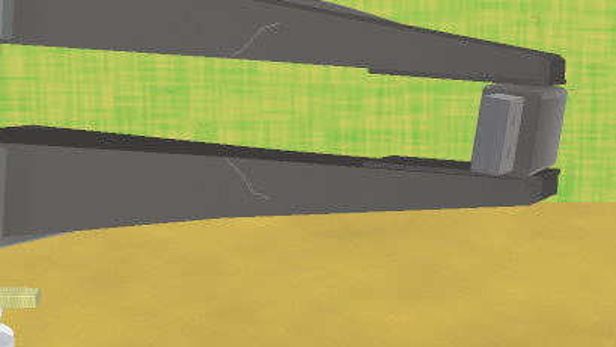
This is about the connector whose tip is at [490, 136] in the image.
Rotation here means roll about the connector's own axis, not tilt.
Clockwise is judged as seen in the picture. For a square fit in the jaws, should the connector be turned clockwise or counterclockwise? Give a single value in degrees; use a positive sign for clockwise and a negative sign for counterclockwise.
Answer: -6
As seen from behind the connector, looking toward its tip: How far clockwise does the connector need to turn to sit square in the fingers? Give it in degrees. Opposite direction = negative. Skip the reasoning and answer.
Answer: 6
